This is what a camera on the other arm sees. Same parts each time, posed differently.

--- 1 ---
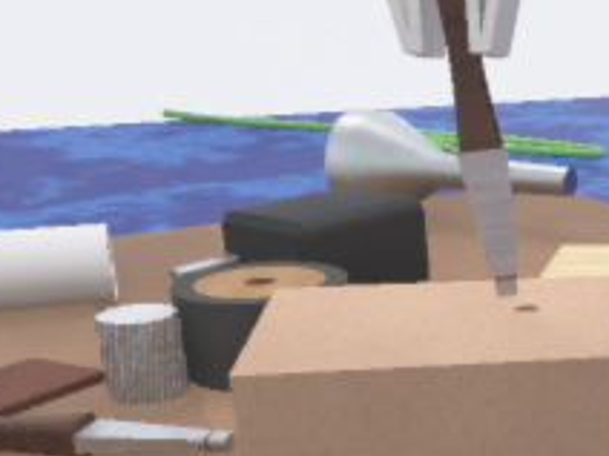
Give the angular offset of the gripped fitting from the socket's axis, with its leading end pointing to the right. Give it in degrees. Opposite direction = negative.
6.2
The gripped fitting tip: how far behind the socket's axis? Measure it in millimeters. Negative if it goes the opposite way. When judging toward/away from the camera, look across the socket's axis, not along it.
-1.7
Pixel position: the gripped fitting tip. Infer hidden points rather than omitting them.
[508, 295]
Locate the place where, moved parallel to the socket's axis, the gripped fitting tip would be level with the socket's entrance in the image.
[509, 312]
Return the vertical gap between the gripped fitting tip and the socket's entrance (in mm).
3.3 mm

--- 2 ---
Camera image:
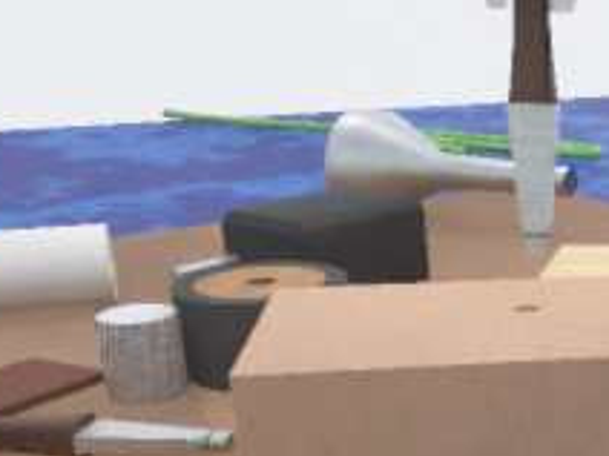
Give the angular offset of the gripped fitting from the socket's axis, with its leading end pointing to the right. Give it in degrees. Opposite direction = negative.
-2.1
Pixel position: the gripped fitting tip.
[536, 253]
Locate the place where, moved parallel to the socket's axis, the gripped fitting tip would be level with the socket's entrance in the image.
[540, 309]
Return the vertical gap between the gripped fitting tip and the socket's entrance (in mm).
10.8 mm

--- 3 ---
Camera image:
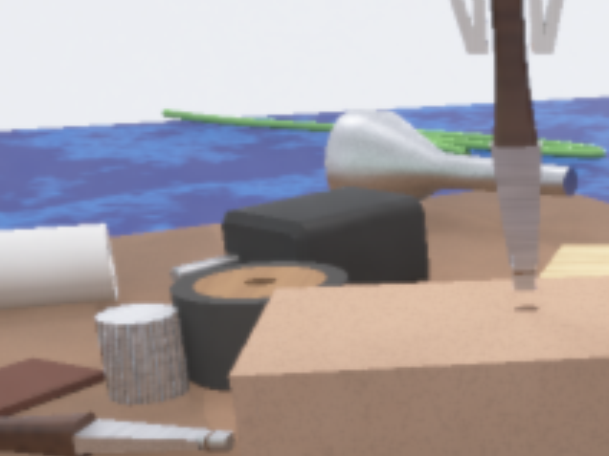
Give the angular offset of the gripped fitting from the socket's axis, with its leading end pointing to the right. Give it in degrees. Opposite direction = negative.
0.0
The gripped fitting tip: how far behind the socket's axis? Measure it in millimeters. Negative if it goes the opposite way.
0.0
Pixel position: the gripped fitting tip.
[525, 289]
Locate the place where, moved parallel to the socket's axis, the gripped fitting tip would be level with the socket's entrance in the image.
[526, 309]
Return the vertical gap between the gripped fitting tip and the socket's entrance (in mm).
3.9 mm

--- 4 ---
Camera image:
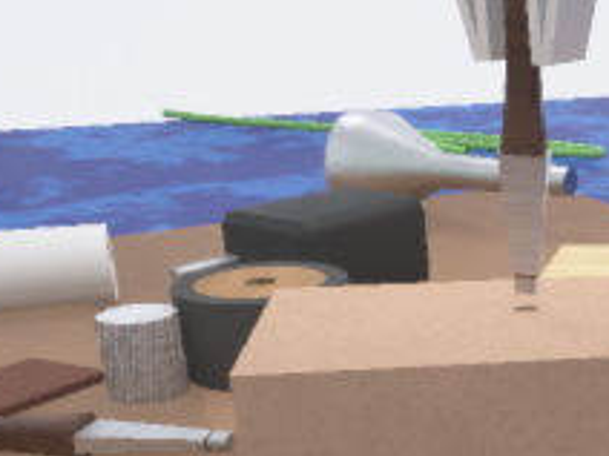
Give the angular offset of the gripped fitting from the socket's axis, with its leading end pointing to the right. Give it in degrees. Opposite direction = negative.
-2.8
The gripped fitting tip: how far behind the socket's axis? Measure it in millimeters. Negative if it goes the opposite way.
2.6
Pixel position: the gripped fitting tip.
[525, 292]
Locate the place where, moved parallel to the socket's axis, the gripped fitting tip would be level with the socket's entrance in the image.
[526, 305]
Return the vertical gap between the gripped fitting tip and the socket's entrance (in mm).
2.6 mm

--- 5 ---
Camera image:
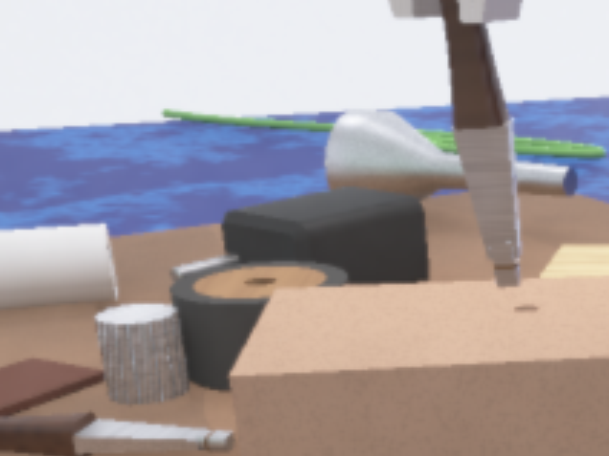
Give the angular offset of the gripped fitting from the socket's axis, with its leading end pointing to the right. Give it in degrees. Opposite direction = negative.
5.4
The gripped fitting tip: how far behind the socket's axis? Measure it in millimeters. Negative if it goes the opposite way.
-25.7
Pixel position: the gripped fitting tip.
[509, 285]
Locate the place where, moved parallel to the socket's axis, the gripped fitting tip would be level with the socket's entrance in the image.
[513, 350]
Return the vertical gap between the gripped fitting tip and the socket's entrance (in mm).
11.6 mm

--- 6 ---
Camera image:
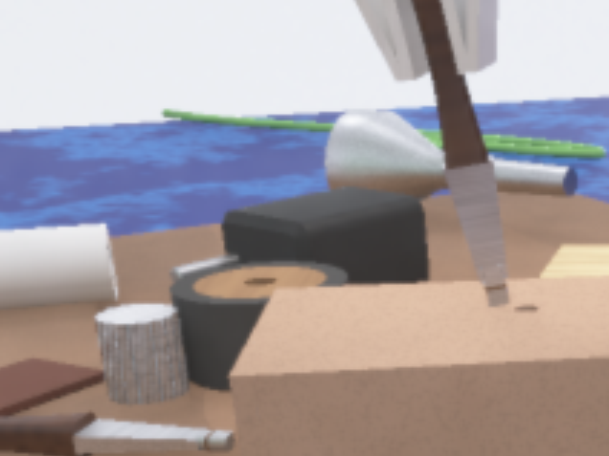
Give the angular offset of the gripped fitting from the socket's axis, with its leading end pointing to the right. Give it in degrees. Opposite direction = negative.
8.3
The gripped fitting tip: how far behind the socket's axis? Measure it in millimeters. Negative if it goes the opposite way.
2.7
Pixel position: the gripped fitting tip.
[499, 304]
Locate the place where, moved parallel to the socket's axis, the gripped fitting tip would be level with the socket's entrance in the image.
[499, 306]
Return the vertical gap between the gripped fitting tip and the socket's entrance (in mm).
0.4 mm
